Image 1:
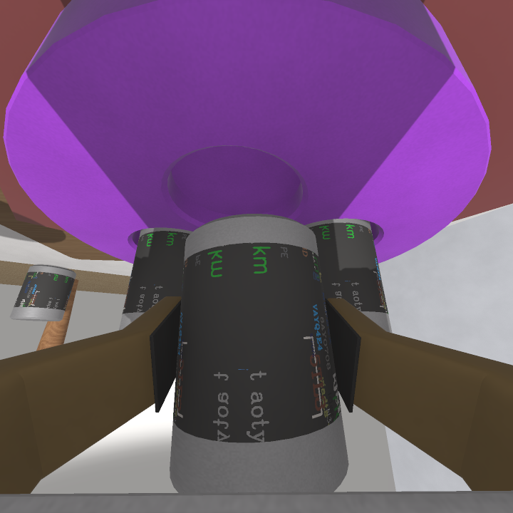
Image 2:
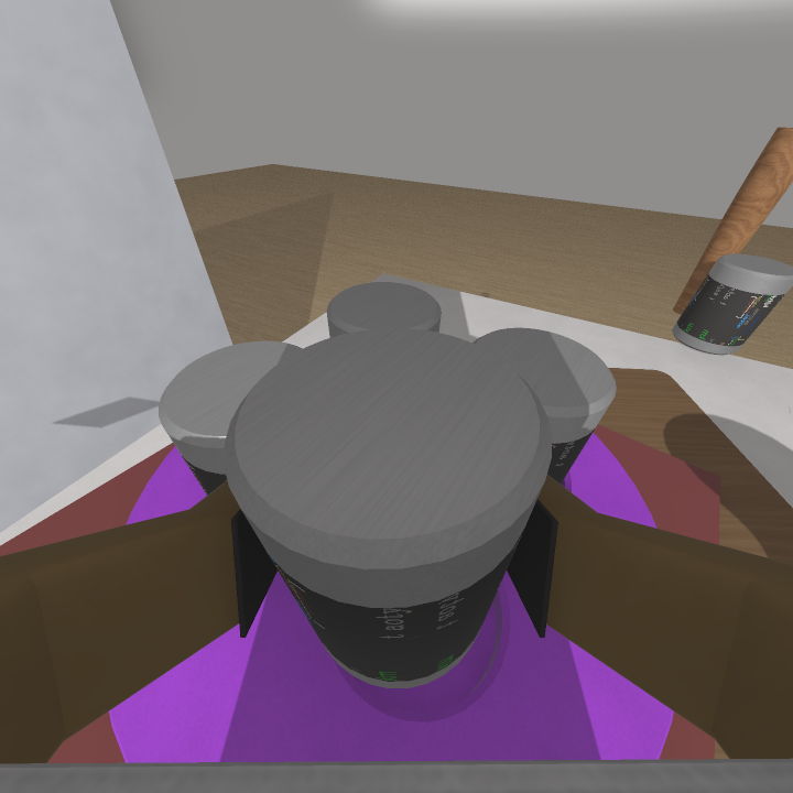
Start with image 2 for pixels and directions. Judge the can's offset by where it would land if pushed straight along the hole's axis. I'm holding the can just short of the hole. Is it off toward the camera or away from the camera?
It's off toward the camera.
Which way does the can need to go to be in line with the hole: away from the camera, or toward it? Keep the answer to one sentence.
It needs to go away from the camera.
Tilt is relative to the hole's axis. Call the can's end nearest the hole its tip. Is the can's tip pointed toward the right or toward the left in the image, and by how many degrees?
Toward the right, 3°
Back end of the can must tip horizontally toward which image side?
Right
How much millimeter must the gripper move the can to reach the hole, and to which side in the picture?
5.8 mm to the right
